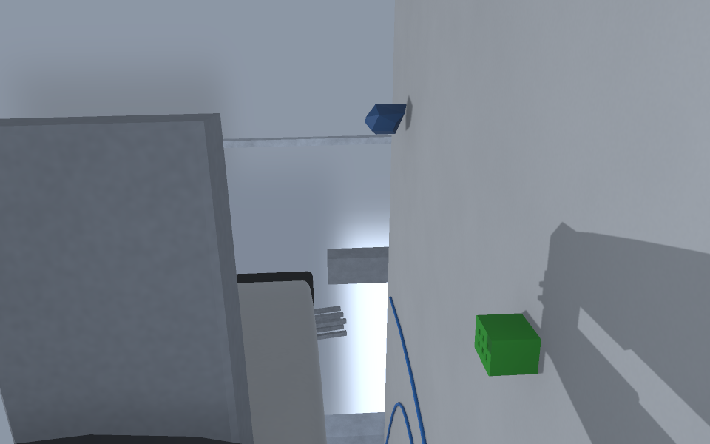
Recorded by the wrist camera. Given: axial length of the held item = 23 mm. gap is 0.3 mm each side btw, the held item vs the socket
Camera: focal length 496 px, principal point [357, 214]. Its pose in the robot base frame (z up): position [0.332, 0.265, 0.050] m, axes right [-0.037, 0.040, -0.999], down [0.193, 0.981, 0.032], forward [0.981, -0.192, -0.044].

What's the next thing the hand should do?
Tilt the held item's rear end 6° toward the top of the picture and 10° away from the viewer, pivoting on its tip. Shift the held item 7.7 mm toward the bottom of the picture. Then slide it straight in.

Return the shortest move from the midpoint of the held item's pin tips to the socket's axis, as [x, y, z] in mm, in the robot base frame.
[-0.6, 7.7, 0.0]

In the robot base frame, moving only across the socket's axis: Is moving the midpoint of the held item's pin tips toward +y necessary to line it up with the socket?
Yes

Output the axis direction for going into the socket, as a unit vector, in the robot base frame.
[0.00, 0.00, -1.00]

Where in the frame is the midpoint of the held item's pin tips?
[343, 320]

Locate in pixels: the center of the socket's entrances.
[482, 344]

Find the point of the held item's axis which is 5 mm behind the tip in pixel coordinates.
[324, 322]

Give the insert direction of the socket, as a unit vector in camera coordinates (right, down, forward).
[1.00, -0.03, 0.04]

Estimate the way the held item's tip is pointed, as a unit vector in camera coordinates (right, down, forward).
[0.97, -0.09, 0.23]

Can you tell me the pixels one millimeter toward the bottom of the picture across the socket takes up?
3.9

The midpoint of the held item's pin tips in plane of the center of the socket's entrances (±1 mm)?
No

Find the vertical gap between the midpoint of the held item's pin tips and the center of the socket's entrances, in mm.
36.4

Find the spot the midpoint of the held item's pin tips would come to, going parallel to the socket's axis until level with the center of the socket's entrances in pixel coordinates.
[479, 314]
